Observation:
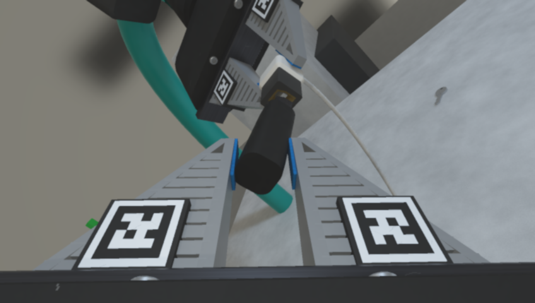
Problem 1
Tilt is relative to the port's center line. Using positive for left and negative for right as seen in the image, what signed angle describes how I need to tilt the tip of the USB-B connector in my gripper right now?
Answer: 7°
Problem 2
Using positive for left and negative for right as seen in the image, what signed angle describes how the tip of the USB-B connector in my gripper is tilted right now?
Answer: -7°
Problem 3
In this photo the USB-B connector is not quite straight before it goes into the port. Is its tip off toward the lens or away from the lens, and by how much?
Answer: Away from the lens, 11°
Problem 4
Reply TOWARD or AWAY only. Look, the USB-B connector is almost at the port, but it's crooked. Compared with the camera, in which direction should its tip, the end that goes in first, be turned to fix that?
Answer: TOWARD
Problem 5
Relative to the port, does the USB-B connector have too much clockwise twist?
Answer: No.
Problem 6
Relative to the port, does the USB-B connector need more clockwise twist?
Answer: Yes.
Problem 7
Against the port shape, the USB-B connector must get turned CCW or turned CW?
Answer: CW
